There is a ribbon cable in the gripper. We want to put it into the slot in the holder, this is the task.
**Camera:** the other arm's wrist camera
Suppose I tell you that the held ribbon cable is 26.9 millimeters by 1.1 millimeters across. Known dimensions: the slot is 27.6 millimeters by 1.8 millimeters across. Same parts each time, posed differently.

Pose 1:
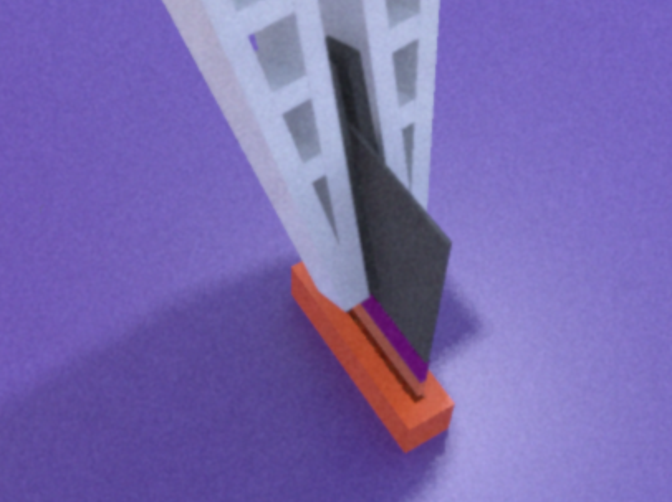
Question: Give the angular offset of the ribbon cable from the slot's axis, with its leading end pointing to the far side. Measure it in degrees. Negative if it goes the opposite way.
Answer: 0

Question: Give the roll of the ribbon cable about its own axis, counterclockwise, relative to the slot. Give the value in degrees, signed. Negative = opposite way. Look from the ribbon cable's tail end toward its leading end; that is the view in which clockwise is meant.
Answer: 0

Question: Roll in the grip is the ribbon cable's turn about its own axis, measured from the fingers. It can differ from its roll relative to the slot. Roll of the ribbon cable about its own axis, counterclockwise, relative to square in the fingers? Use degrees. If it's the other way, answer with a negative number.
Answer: -6

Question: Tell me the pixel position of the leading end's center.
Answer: (371, 328)

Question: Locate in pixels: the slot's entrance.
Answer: (369, 332)

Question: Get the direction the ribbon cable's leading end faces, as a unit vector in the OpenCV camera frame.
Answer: [0.00, 0.60, 0.80]

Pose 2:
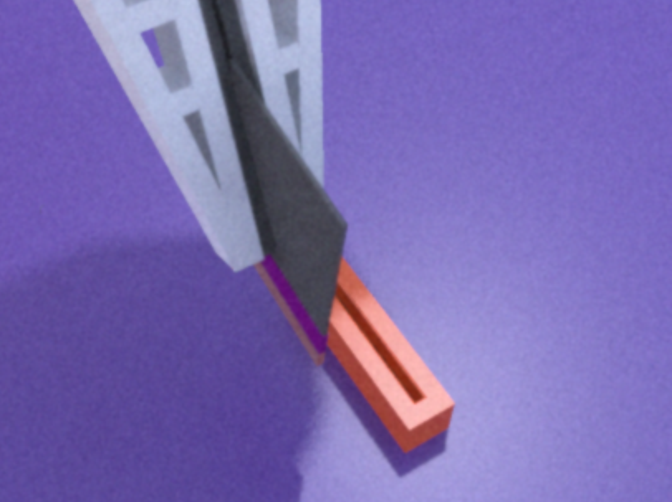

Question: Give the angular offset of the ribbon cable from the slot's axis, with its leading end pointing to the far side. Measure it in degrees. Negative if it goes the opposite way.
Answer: 6

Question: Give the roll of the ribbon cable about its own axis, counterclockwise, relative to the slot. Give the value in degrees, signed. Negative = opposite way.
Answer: -1

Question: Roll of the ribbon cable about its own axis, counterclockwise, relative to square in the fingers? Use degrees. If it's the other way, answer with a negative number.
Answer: 0

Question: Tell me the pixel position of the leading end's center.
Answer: (273, 291)

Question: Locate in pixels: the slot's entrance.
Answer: (369, 332)

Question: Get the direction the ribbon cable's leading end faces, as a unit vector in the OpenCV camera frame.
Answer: [-0.06, 0.51, 0.86]

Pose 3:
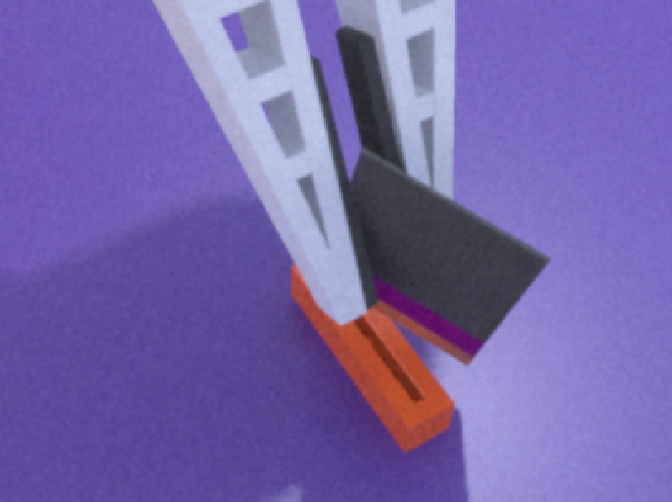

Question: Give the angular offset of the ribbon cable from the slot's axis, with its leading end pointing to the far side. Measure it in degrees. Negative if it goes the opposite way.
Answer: 9

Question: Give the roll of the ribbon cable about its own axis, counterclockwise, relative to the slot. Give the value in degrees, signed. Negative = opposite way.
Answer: 28

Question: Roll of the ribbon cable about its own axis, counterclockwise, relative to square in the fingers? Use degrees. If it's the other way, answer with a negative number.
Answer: 28

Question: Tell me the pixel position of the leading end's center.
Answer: (394, 317)

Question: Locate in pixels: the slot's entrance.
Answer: (369, 332)

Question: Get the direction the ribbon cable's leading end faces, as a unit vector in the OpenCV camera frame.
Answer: [-0.11, 0.44, 0.89]

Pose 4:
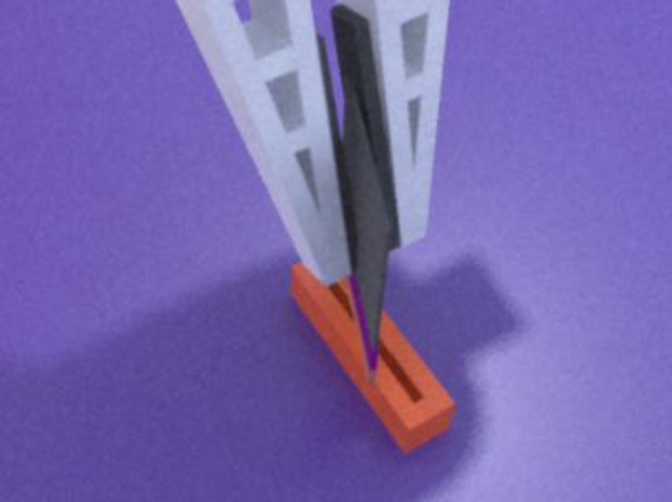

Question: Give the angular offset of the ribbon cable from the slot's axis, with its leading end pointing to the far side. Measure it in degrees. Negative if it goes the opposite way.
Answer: 0

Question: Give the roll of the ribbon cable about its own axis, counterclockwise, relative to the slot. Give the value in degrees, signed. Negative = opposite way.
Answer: -22

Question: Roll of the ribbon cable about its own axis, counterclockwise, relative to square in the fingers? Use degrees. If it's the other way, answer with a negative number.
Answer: -22

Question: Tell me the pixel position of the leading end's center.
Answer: (354, 308)

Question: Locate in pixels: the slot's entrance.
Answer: (369, 332)

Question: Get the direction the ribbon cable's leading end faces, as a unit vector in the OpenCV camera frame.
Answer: [0.00, 0.60, 0.80]

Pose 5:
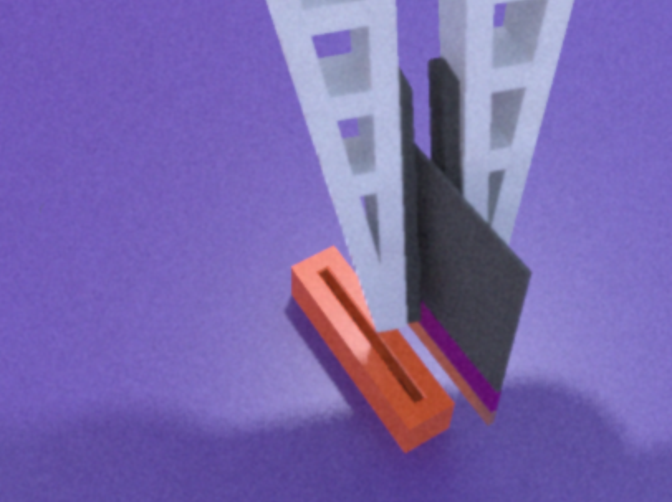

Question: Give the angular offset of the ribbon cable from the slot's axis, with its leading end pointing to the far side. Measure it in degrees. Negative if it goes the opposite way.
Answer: 0

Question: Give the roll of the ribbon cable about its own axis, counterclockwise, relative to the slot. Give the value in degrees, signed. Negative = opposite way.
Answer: 0

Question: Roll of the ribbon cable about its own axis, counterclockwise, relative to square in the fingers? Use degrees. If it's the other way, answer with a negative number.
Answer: 19

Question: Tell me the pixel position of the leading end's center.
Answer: (437, 356)

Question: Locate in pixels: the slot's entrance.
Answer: (369, 332)

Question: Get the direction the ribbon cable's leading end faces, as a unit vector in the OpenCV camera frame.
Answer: [0.02, 0.61, 0.79]
